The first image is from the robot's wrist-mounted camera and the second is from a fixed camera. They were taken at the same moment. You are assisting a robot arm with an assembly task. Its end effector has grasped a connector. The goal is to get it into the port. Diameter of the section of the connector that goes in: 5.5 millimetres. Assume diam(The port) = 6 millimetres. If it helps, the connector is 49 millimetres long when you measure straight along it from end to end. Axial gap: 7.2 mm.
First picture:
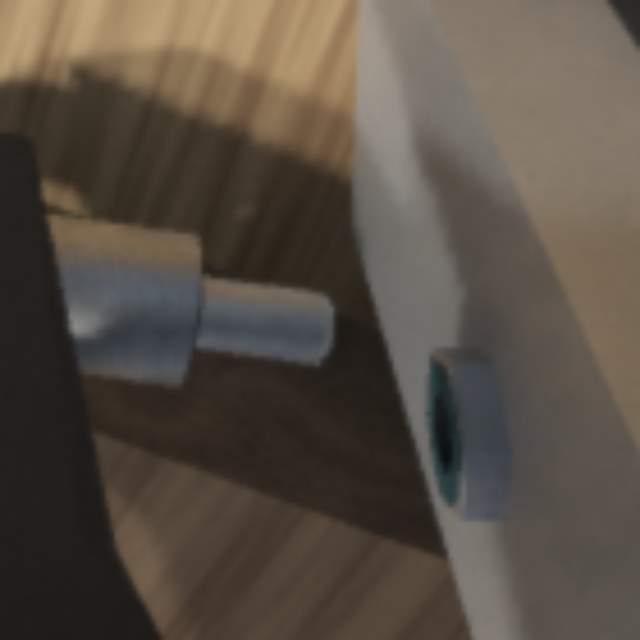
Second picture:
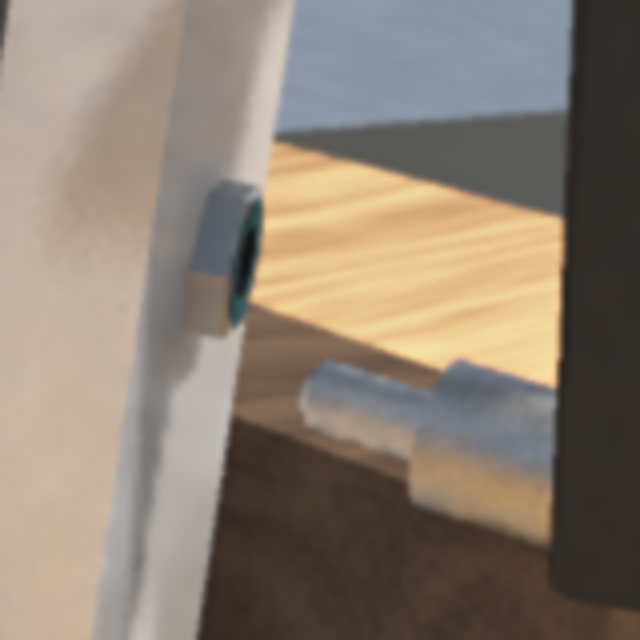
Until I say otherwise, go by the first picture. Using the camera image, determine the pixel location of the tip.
x=327, y=330

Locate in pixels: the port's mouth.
x=443, y=432

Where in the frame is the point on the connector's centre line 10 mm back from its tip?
x=199, y=312

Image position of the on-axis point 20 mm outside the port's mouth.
x=169, y=443

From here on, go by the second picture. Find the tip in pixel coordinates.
x=310, y=391

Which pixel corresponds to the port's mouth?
x=246, y=263

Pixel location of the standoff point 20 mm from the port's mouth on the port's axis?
x=496, y=314

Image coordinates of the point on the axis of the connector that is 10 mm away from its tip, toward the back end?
x=428, y=428

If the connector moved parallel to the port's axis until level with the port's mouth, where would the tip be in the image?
x=221, y=372

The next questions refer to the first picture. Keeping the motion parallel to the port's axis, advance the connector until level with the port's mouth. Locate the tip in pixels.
x=422, y=325

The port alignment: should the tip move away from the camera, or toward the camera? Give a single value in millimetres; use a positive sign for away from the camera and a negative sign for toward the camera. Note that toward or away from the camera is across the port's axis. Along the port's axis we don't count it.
-4.0

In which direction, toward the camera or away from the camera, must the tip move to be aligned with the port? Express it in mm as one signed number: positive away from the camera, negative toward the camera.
-4.0

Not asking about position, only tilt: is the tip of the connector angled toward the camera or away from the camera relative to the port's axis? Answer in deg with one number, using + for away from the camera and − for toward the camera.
+5.6

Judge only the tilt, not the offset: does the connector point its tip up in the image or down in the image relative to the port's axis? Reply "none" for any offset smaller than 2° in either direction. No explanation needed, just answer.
Down

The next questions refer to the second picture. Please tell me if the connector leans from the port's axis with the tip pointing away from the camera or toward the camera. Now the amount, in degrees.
10.6° away

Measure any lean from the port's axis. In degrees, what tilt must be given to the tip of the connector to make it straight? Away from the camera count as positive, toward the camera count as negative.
-10.6°

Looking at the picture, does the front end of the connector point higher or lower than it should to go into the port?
higher

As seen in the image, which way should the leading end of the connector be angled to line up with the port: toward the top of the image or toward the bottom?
bottom
